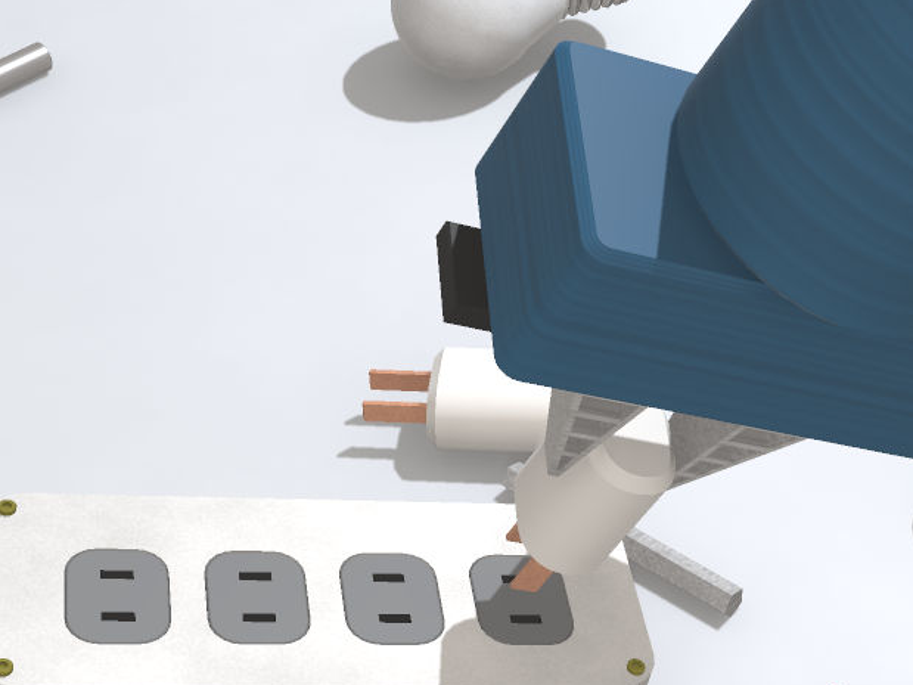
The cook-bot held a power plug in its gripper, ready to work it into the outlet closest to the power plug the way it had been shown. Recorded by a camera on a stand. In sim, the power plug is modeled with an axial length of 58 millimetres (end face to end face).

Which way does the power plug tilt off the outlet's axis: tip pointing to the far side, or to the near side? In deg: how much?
8° to the far side
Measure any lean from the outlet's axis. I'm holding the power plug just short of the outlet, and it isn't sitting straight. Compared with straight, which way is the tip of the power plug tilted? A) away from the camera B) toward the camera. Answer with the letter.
A
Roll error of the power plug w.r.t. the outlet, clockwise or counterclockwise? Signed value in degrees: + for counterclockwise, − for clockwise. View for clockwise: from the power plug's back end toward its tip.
0
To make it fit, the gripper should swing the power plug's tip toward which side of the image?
Right
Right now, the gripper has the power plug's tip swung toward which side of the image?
Left
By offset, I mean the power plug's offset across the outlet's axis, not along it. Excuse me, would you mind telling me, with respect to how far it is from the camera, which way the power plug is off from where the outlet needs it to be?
Too near the camera
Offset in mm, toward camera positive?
2.7 mm
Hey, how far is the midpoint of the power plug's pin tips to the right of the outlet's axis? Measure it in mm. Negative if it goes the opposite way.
-2.5
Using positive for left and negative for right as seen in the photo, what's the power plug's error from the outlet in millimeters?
+2.5 mm
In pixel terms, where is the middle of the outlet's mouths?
[521, 599]
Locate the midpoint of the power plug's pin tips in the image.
[520, 564]
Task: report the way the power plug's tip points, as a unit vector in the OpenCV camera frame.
[-0.46, 0.63, 0.63]
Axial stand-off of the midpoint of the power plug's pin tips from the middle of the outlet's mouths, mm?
13.1 mm
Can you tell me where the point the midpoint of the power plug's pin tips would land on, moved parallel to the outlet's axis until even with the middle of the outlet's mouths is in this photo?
[508, 603]
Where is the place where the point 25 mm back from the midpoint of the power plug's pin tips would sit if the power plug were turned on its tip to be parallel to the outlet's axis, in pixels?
[542, 485]
